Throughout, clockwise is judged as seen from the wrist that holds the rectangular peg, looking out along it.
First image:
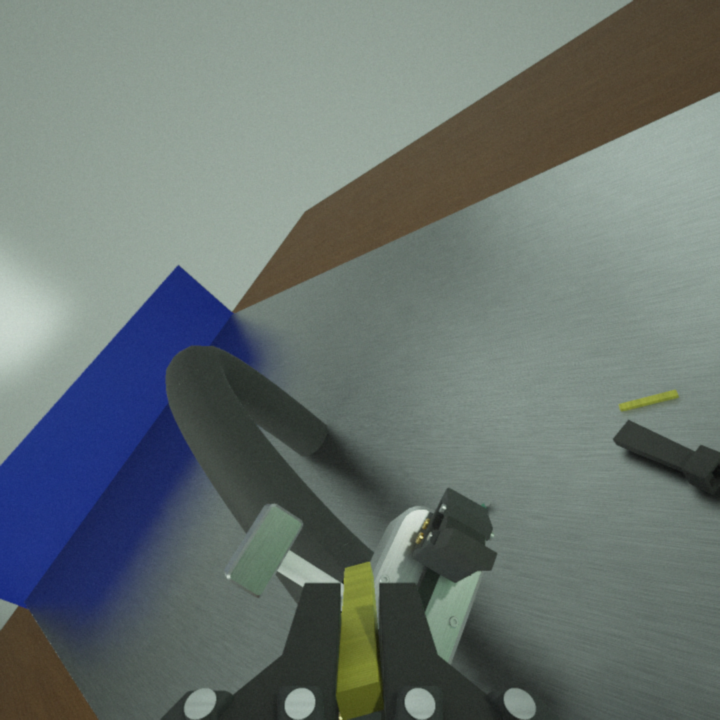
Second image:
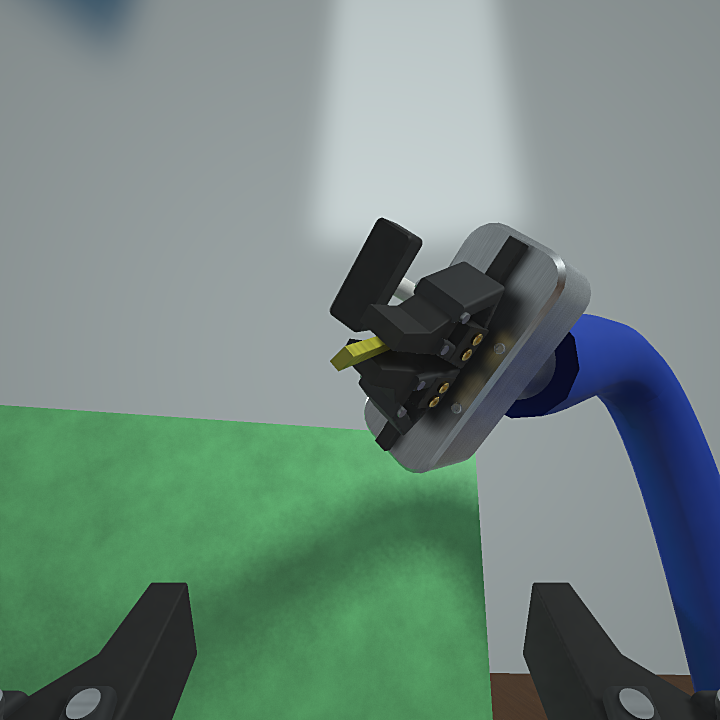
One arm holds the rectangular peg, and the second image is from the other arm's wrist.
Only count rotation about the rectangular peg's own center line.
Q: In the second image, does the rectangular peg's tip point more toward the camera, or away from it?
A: toward

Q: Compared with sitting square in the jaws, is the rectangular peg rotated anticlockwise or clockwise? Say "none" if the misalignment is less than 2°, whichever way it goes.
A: anticlockwise
